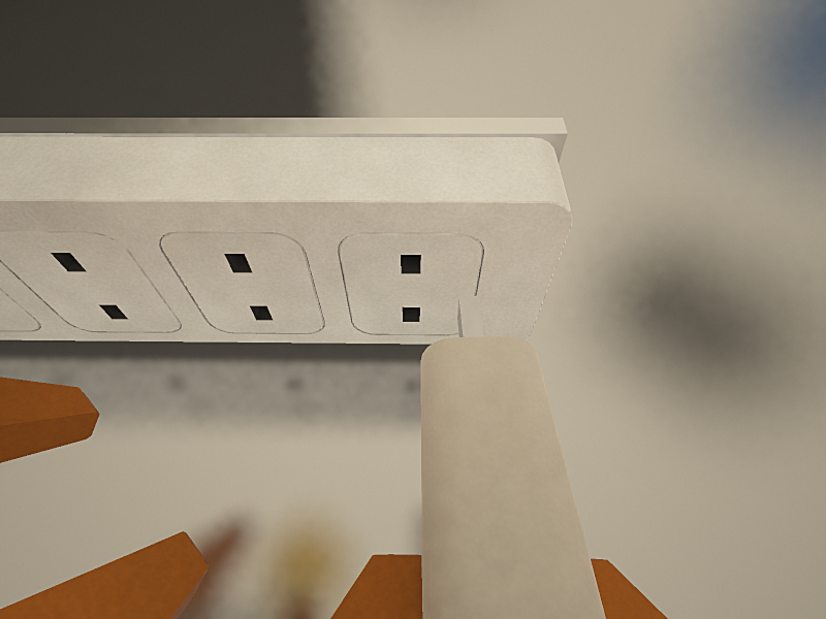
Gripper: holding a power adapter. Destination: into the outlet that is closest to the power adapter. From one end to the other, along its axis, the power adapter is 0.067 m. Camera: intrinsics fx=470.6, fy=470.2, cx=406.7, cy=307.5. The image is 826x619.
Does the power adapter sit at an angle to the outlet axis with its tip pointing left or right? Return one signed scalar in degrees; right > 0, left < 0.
-1

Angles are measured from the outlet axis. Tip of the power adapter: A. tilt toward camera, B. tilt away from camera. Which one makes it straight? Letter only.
A

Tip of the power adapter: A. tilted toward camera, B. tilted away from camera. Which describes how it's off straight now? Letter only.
B

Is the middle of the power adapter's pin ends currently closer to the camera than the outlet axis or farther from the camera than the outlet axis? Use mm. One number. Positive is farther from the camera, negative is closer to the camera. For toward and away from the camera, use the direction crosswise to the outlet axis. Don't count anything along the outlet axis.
-6.2

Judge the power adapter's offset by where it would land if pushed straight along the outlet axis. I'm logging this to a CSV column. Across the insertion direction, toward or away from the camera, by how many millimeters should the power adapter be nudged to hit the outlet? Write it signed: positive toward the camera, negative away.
-6.2

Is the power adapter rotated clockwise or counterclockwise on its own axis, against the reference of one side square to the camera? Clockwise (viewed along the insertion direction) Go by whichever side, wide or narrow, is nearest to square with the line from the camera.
Clockwise

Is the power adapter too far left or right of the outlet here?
right
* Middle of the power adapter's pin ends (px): (464, 341)
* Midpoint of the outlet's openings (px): (411, 291)
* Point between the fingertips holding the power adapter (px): (487, 569)
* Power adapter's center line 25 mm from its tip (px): (474, 433)
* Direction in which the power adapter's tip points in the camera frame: [0.02, -0.66, 0.75]
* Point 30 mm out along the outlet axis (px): (409, 393)
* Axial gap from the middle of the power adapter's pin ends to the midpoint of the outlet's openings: 19.8 mm
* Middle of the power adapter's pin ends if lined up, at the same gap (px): (409, 355)
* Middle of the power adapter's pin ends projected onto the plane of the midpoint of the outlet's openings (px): (460, 275)
